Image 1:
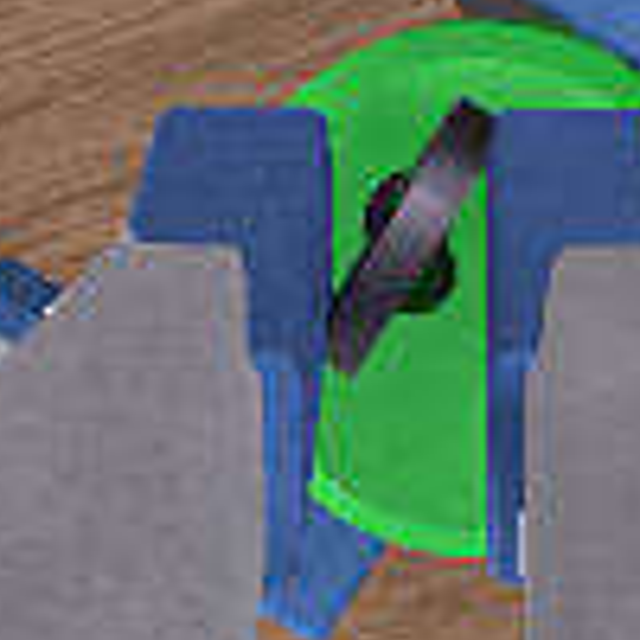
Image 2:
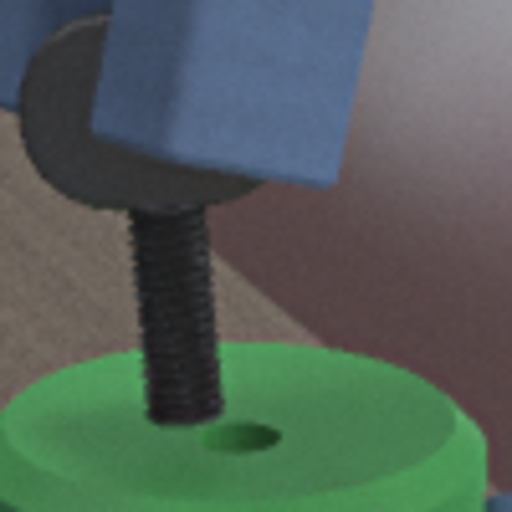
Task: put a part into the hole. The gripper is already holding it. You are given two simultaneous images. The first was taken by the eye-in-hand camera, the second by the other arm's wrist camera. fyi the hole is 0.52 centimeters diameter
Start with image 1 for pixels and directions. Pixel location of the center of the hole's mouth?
(414, 271)
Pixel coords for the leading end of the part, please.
(408, 211)
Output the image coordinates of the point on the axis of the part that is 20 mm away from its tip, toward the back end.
(404, 238)
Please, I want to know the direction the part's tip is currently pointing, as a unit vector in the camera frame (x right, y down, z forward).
[-0.04, -0.09, 1.00]
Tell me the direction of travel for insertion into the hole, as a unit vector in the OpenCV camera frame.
[0.04, -0.11, 0.99]
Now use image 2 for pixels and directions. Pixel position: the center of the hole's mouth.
(239, 437)
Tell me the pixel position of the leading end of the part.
(185, 416)
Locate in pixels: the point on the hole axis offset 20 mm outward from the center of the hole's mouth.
(234, 114)
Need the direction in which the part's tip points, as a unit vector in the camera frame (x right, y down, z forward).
[0.06, 0.92, 0.39]
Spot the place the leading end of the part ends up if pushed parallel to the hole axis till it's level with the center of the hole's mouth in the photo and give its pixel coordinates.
(186, 450)
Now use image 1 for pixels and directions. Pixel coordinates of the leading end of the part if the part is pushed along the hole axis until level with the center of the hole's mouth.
(412, 208)
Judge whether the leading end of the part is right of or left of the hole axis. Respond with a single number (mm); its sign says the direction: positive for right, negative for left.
-0.1
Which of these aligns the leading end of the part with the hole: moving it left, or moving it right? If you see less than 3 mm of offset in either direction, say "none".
none
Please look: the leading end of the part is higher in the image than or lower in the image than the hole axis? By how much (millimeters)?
Higher, 3.8 mm
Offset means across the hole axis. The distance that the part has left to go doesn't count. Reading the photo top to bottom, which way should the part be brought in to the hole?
Toward the bottom
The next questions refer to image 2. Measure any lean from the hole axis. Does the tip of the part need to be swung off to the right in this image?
No.
